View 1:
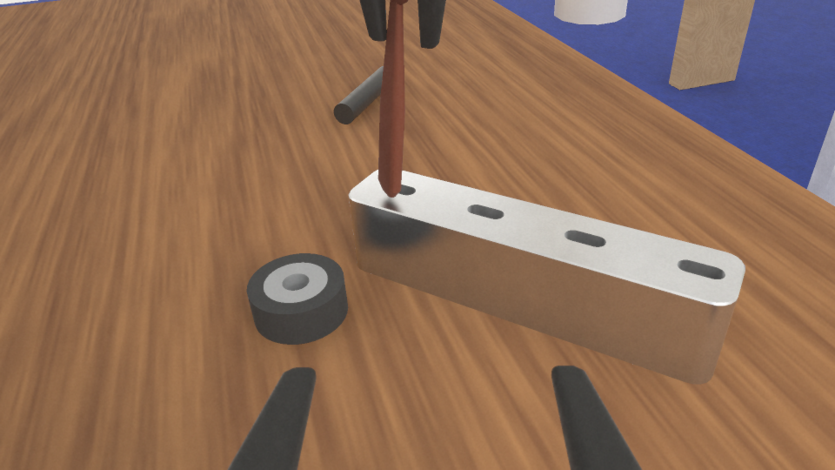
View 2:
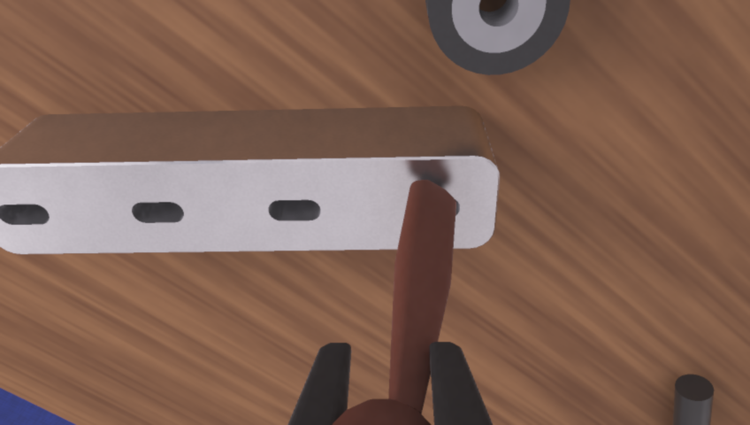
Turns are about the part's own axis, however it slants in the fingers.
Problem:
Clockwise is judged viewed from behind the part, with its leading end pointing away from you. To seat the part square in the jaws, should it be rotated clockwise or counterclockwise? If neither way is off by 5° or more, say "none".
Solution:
counterclockwise
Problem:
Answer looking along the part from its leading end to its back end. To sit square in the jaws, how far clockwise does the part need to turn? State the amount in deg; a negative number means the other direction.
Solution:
31
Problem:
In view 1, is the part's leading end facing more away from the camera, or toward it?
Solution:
away
